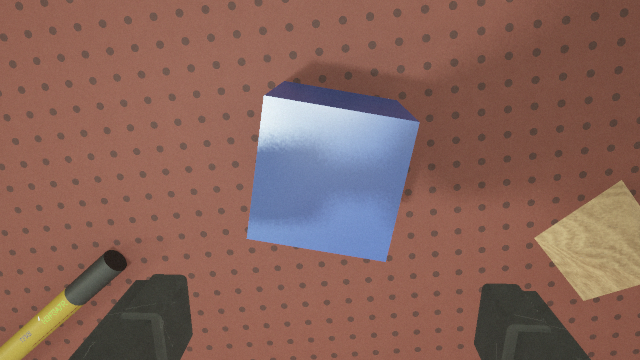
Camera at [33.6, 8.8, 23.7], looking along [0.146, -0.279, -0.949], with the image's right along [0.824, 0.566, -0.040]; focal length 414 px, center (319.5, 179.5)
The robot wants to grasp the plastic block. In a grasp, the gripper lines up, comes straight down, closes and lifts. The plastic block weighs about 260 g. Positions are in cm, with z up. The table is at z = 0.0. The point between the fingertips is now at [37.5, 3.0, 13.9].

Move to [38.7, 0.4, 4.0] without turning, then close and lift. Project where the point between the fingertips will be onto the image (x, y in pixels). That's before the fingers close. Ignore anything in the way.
[325, 241]

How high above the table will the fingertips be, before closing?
4.0 cm

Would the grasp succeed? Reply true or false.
false

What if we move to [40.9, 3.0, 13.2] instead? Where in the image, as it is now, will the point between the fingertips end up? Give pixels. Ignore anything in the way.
[423, 353]

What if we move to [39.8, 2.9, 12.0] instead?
[388, 311]
